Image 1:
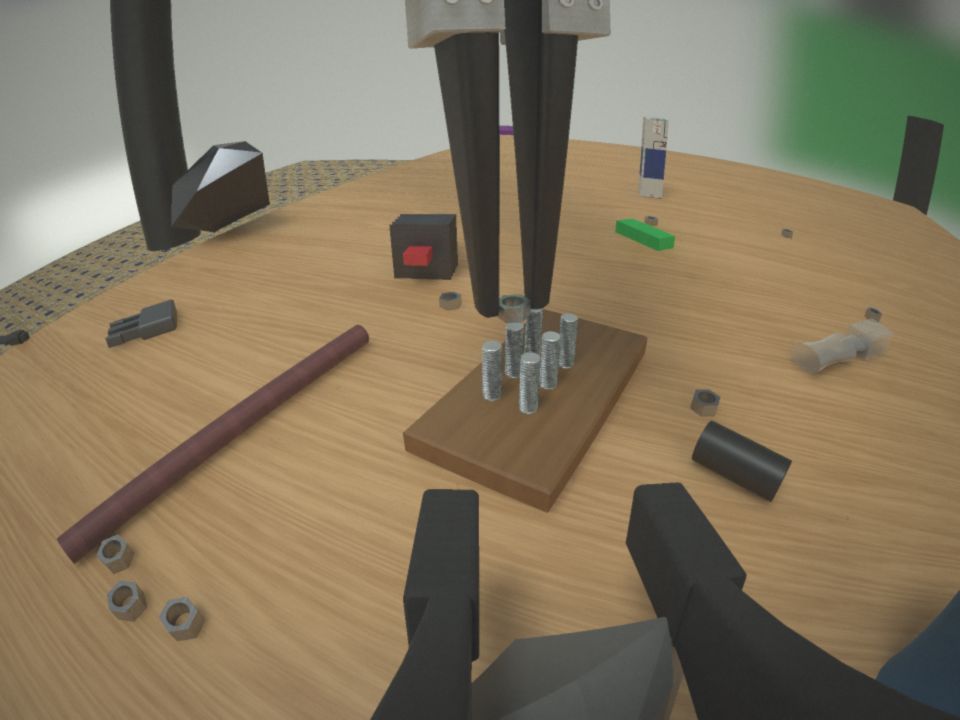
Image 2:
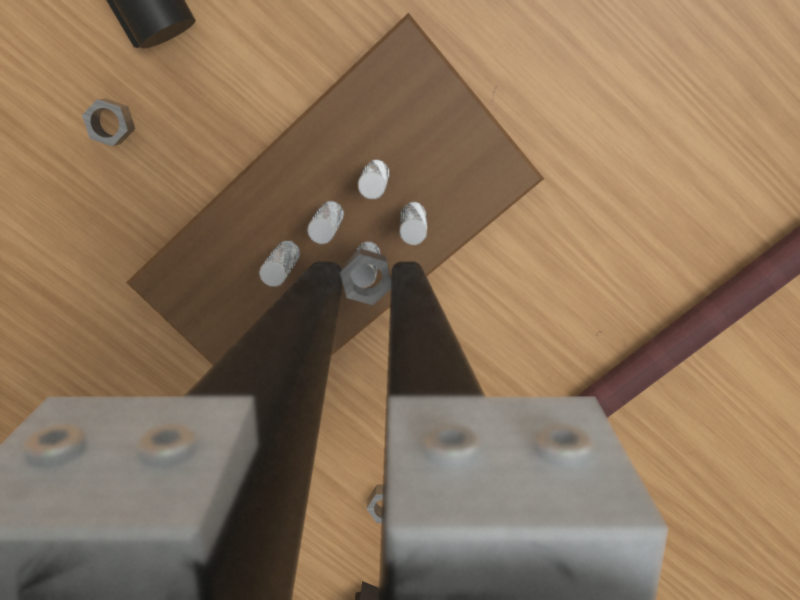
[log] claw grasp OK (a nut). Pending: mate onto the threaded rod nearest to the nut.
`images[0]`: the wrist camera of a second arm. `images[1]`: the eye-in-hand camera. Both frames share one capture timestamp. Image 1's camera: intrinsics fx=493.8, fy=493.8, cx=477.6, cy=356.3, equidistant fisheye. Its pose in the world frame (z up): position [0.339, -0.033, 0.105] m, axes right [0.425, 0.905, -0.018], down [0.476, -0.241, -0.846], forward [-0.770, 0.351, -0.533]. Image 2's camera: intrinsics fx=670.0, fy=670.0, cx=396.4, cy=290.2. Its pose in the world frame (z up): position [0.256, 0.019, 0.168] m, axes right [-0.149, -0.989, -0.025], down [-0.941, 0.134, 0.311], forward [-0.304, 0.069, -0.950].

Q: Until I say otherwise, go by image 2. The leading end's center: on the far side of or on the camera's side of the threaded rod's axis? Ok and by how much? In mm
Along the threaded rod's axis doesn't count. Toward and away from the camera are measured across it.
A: Camera's side, 2.2 mm
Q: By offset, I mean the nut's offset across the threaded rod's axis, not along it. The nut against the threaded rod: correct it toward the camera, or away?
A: away
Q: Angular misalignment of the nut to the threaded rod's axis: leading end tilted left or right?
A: Left
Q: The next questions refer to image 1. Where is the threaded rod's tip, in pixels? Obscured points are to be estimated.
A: (514, 325)
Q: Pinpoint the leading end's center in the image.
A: (513, 315)
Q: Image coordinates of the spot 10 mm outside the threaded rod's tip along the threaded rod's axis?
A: (515, 297)
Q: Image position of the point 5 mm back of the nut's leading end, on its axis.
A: (512, 301)
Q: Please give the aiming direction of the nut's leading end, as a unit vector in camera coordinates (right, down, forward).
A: [0.07, 0.84, 0.54]
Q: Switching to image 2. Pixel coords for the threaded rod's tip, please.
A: (362, 275)
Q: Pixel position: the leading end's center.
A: (366, 272)
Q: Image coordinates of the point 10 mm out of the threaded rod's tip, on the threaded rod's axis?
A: (359, 289)
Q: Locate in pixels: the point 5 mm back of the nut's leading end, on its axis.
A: (366, 279)
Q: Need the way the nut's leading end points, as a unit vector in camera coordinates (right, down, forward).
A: [-0.03, -0.32, 0.95]
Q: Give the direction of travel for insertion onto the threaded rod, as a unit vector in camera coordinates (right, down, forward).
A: [0.02, -0.31, 0.95]
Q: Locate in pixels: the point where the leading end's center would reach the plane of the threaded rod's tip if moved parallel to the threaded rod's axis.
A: (368, 266)
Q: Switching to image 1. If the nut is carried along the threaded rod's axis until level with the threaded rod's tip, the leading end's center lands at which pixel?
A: (513, 329)
